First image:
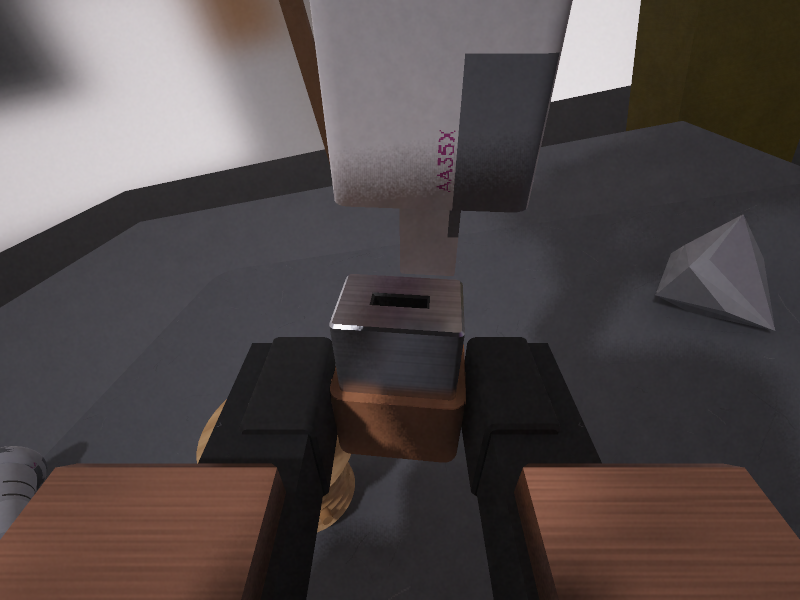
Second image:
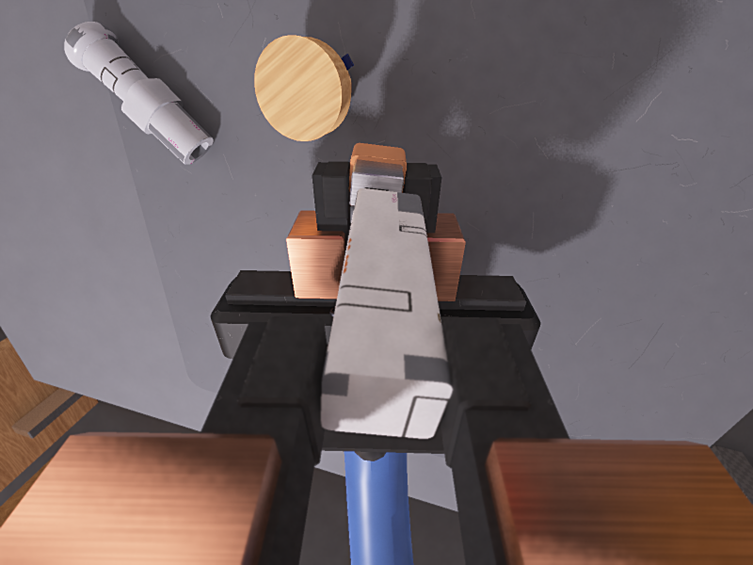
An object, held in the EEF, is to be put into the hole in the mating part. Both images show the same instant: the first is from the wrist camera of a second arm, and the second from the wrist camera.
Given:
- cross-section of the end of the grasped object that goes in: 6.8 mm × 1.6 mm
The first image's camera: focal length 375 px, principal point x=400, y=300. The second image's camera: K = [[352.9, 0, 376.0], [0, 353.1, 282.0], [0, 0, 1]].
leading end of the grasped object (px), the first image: x=427, y=271
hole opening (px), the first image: x=400, y=300
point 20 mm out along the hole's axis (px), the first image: x=399, y=145
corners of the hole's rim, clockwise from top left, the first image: x=374, y=293, x=427, y=297, x=426, y=307, x=372, y=303
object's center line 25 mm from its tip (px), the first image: x=438, y=27
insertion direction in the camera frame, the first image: [0.00, 0.78, 0.63]
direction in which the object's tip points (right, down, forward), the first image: [0.01, 0.78, 0.63]
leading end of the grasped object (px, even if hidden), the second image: x=386, y=198
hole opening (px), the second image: x=376, y=192
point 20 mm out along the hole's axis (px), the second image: x=374, y=220
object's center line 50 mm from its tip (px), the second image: x=384, y=297
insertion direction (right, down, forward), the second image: [0.02, -0.60, 0.80]
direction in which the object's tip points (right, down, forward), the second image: [0.03, -0.60, 0.80]
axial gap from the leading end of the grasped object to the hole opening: 4.6 mm
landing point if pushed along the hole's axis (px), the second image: x=386, y=192
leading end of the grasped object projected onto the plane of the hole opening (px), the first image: x=425, y=299
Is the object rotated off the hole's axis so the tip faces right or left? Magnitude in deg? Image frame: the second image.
0 deg
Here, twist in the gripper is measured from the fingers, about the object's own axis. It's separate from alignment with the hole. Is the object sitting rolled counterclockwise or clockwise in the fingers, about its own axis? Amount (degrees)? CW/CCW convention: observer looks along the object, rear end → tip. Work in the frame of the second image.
clockwise, 7 deg
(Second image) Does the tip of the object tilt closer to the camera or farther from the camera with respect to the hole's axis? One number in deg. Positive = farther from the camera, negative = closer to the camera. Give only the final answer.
0
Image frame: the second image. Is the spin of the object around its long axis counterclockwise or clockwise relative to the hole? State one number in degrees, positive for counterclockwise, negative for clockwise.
0
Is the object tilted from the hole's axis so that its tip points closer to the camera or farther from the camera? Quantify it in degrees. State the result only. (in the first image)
0 deg
